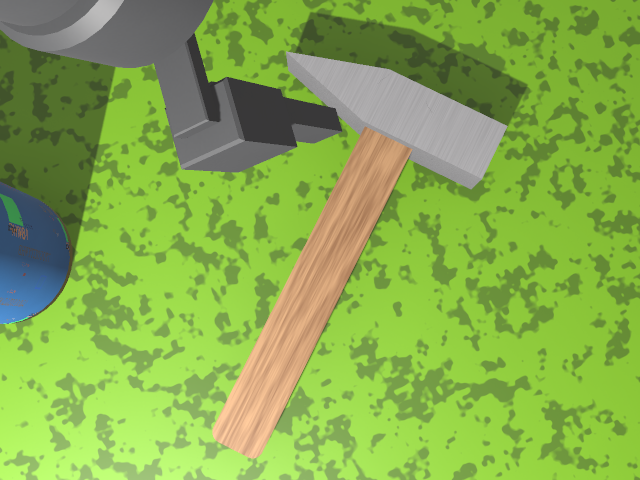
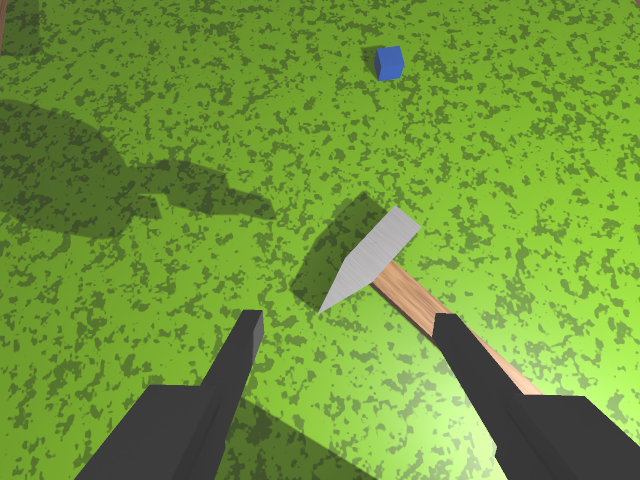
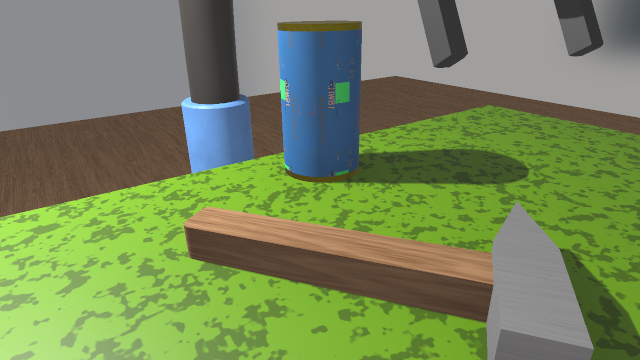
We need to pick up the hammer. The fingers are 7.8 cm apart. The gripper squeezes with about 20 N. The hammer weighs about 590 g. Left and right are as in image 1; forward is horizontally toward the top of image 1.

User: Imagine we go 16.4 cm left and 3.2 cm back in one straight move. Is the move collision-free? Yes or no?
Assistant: No
